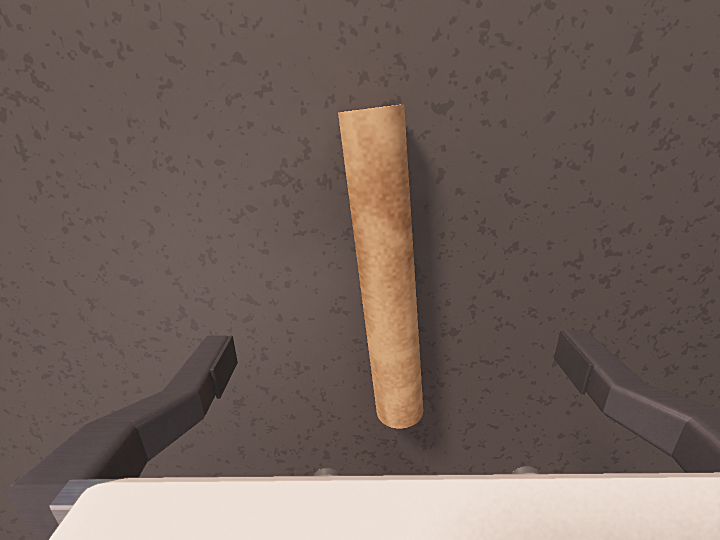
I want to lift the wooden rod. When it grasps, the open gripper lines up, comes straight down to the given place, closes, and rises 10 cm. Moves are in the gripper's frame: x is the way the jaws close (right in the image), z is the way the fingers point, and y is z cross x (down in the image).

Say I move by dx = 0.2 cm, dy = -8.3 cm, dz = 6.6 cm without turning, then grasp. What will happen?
The fingers miss it, and close on air.
